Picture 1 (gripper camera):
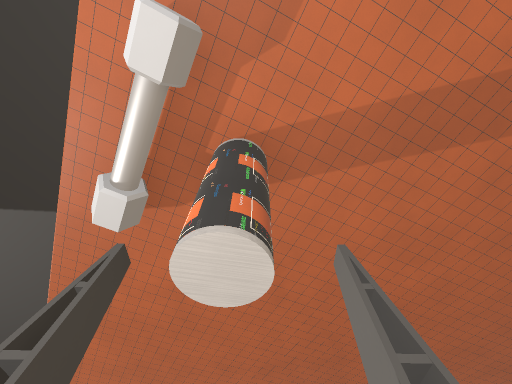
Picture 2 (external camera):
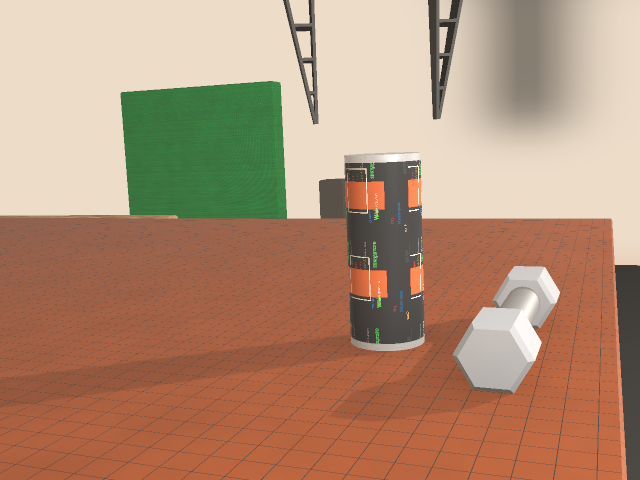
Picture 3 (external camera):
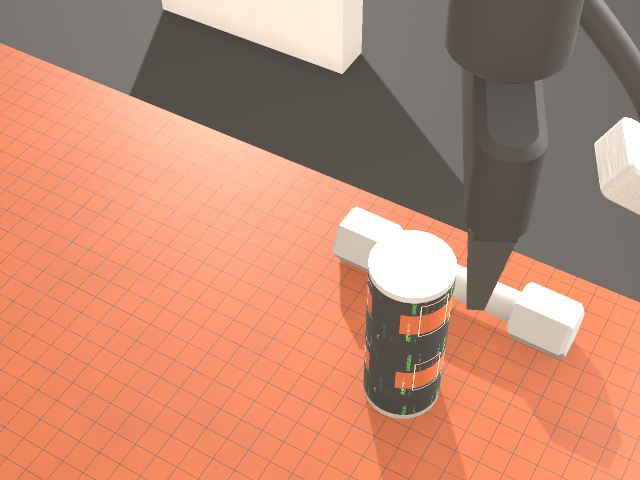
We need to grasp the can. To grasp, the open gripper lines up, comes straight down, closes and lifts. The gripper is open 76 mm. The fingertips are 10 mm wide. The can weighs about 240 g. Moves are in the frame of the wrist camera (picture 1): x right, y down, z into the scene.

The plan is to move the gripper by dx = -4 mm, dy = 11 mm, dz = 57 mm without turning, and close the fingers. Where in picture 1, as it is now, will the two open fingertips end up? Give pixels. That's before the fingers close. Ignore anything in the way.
(168, 249) and (297, 250)

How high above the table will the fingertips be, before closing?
112 mm

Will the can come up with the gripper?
Yes.

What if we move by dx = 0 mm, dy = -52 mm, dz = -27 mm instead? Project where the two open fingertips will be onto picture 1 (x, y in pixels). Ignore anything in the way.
(75, 78) and (368, 77)

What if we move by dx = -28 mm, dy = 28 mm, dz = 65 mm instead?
(134, 274) and (256, 275)

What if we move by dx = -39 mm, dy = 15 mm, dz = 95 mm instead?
(139, 243) and (242, 244)
